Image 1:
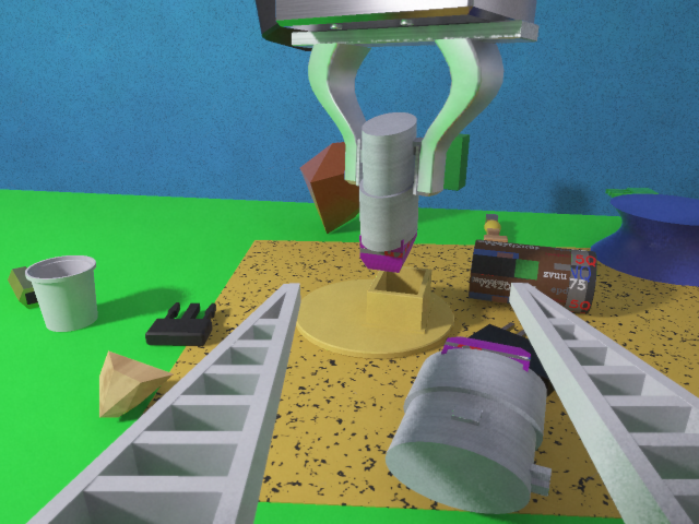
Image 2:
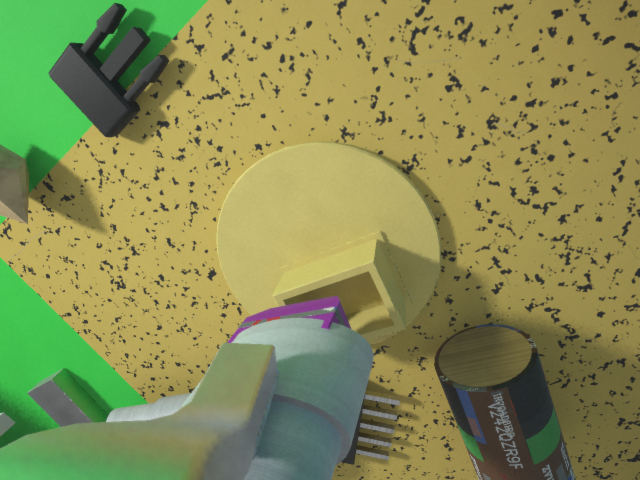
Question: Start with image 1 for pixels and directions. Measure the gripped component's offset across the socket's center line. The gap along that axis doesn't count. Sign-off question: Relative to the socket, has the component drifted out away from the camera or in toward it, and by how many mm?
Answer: In toward the camera, 3.3 mm
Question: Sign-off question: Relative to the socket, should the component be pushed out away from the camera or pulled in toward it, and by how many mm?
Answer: Out away from the camera, 3.3 mm
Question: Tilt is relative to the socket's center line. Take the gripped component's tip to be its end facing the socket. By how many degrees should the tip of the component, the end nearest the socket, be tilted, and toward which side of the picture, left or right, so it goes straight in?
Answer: 2° to the left
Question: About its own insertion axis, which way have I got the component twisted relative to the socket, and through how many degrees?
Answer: Clockwise, through 4 degrees.
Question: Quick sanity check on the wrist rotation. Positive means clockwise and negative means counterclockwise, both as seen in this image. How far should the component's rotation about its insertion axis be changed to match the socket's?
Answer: -4°
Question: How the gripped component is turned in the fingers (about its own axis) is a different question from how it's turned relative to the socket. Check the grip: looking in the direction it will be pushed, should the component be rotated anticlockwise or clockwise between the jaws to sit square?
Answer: It should be rotated clockwise between the jaws.
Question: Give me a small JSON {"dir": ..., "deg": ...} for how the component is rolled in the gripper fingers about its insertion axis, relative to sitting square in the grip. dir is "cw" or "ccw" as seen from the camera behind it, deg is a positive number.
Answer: {"dir": "ccw", "deg": 19}
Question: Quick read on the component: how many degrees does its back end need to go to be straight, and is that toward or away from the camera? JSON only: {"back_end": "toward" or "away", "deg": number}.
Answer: {"back_end": "away", "deg": 7}
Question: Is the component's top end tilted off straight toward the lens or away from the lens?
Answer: Toward the lens, 7 degrees.
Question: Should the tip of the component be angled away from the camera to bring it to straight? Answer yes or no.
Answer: no
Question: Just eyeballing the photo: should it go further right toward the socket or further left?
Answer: It should go further right.
